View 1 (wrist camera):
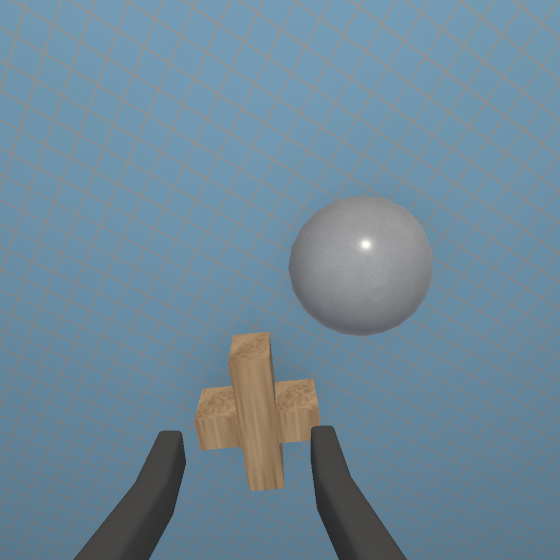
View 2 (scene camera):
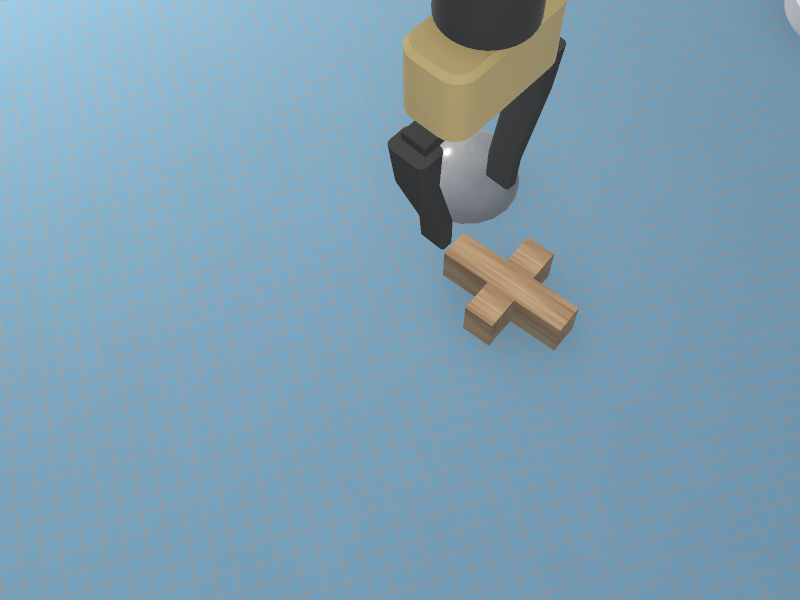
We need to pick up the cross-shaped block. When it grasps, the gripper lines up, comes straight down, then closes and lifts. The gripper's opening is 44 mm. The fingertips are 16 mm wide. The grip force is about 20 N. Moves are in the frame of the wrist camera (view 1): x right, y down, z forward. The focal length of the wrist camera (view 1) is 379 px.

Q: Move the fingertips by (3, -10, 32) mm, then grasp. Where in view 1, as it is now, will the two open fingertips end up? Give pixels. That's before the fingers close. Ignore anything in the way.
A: (210, 393) and (311, 390)

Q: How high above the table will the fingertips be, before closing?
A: 33 mm

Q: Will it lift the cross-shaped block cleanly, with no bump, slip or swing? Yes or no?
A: No
